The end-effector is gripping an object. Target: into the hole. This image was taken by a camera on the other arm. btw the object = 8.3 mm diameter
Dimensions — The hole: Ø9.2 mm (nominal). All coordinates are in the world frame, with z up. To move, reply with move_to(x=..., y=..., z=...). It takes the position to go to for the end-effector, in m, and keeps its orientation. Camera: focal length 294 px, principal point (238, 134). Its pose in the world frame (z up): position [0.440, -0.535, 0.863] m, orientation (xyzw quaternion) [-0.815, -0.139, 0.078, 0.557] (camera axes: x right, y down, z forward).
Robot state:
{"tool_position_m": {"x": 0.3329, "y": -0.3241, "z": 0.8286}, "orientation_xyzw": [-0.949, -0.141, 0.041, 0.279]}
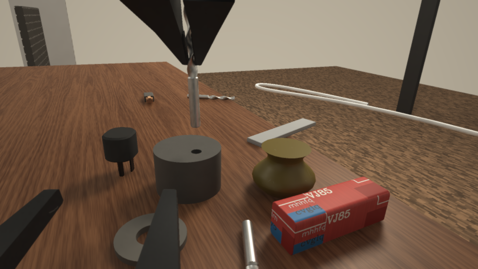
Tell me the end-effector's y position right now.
-0.3241 m
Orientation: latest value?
[-0.949, -0.141, 0.041, 0.279]
